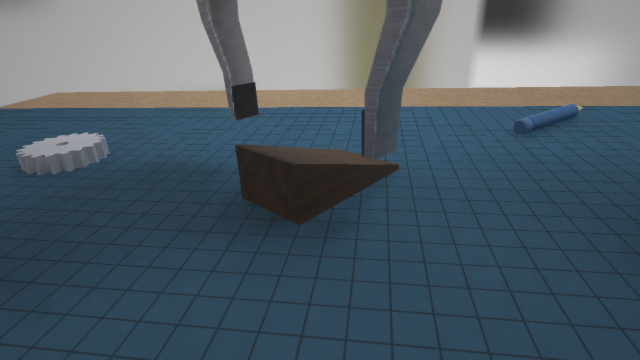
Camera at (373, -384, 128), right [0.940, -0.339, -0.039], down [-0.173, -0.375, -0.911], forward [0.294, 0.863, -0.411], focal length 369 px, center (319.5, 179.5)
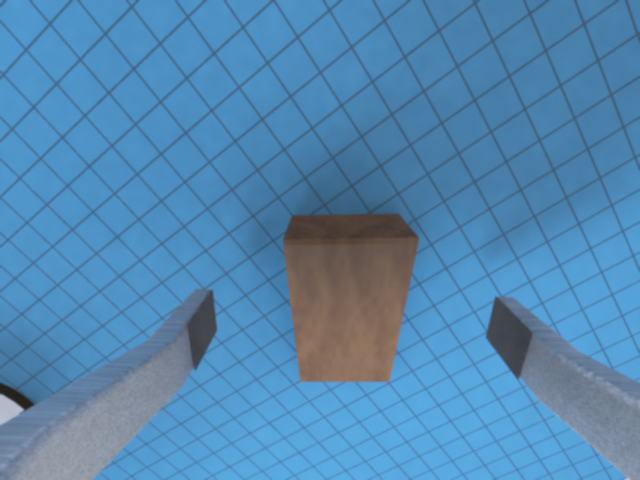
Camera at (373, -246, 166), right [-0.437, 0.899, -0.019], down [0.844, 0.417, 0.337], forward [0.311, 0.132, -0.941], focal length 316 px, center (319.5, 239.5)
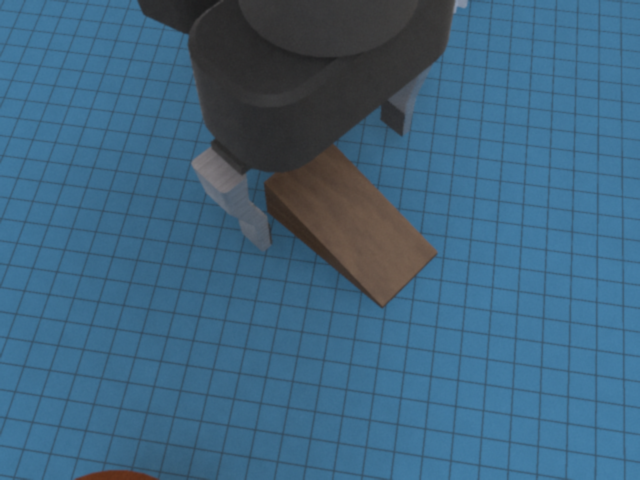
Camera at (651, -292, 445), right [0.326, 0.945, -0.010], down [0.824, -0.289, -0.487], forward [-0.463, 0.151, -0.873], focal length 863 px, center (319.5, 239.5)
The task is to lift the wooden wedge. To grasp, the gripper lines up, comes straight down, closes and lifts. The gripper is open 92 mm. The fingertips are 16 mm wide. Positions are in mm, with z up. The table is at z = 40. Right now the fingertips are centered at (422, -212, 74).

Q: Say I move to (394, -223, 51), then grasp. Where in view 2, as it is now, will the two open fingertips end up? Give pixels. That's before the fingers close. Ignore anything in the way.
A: (232, 205) and (479, 211)

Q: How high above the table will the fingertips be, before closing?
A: 11 mm

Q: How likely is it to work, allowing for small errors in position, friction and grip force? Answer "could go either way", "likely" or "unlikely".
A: could go either way

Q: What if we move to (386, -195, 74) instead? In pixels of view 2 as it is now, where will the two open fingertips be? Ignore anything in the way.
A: (307, 240) and (609, 247)

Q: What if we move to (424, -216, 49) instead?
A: (224, 277) and (448, 282)
